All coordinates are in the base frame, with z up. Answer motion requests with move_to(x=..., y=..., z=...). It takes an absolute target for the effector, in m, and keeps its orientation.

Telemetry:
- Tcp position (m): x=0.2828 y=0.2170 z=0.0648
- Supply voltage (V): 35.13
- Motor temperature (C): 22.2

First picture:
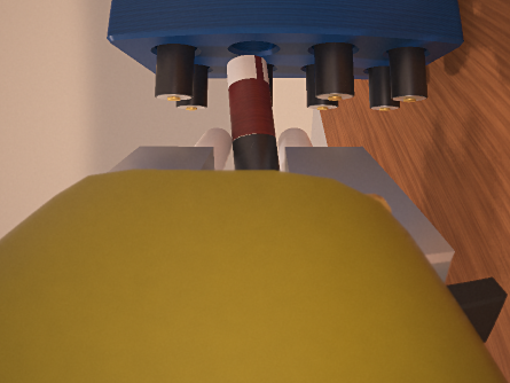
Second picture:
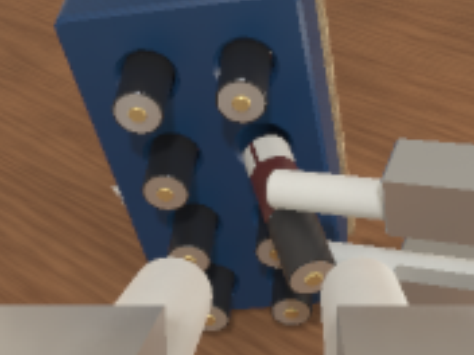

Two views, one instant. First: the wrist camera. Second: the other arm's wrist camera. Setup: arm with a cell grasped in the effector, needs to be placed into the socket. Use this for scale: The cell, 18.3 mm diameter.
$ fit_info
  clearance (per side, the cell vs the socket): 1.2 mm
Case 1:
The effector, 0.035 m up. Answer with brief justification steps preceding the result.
Now at x=0.2828 y=0.2170 z=0.0648
Move by x=0.0000 y=0.0000 z=0.0350
x: 0.2828 + 0.0000 = 0.2828
y: 0.2170 + 0.0000 = 0.2170
z: 0.0648 + 0.0350 = 0.0998
=> move_to(x=0.2828, y=0.2170, z=0.0998)
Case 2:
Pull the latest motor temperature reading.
22.2 C
